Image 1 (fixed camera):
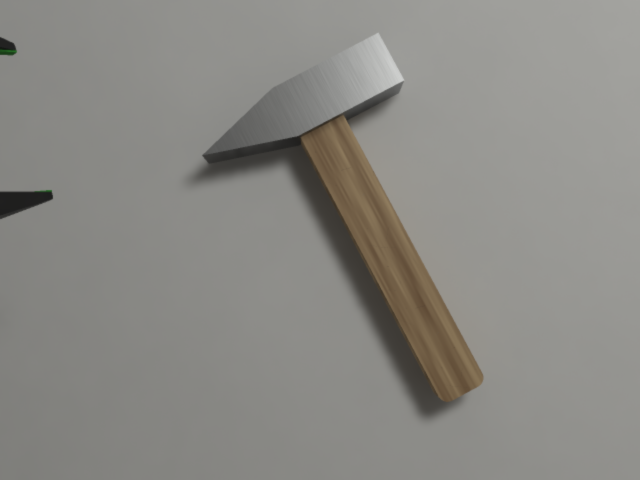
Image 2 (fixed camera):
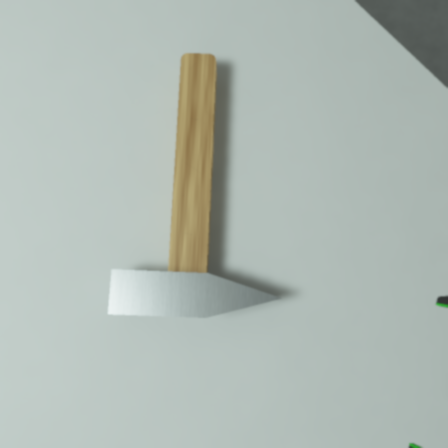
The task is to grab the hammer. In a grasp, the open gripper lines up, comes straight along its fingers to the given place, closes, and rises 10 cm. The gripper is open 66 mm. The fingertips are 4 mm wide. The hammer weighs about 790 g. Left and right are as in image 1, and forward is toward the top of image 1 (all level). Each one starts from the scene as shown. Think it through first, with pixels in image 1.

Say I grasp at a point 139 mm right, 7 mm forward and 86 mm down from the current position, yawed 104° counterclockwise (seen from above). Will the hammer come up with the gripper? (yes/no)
Open fingertips: [279, 168] and [381, 111]
Their height above the table: 34 mm
Way in: clear.
Between the pads: nothing. They close 12 mm short of it.
Answer: no

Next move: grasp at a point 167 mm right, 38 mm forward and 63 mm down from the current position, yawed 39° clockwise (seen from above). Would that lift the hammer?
Open fingertips: [358, 131] and [407, 21]
Their height above the table: 57 mm
Way in: clear.
Between the pads: nothing. They close 38 mm to the side of it.
Answer: No.

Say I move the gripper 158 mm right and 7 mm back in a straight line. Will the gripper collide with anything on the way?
Path of the gripper's tip: [32, 122] to [375, 138]
Height above the table: 120 mm to 120 mm
Nothing is in the way.
Answer: No
